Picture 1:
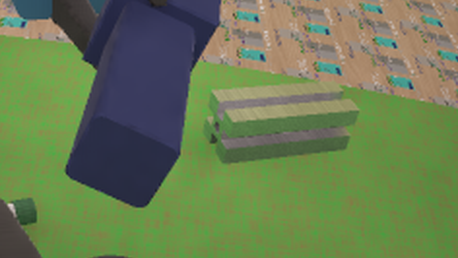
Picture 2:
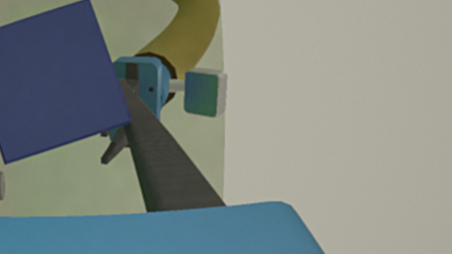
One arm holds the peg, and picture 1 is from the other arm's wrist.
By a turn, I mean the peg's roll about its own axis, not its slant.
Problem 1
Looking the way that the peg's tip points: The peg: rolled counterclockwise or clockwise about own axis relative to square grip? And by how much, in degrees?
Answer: Counterclockwise, 17.2°

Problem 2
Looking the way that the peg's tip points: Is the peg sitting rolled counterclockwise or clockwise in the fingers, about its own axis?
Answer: Counterclockwise

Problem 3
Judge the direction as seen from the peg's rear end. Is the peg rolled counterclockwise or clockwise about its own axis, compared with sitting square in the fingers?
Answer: Counterclockwise

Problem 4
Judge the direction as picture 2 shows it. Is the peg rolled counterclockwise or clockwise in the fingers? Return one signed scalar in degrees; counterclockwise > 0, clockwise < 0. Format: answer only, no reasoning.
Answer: 17.2
